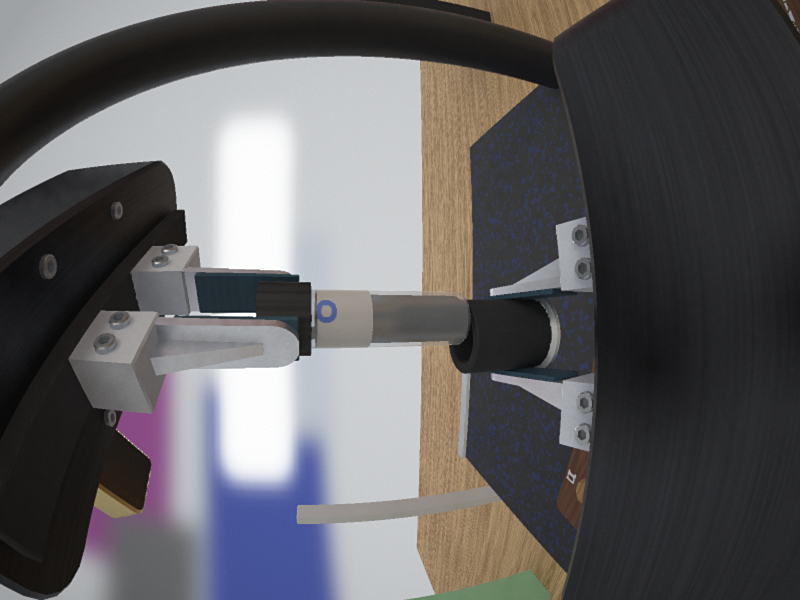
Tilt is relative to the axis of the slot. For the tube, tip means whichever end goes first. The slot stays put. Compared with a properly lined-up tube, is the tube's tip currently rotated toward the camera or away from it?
The tip is rotated 3° away from the camera.

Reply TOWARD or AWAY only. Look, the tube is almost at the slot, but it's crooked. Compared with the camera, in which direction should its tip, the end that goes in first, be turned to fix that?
TOWARD

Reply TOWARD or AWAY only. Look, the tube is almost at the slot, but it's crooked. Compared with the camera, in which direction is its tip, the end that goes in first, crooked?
AWAY

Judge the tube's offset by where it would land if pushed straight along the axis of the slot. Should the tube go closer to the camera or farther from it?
Farther

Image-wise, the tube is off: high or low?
High
